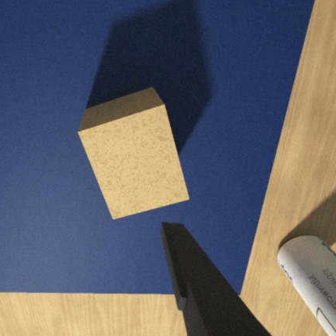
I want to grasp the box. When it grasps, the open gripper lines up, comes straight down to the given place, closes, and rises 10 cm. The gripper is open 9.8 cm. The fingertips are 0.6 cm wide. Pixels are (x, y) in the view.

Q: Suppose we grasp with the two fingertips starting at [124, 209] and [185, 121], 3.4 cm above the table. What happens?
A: It slips out as the fingers close.
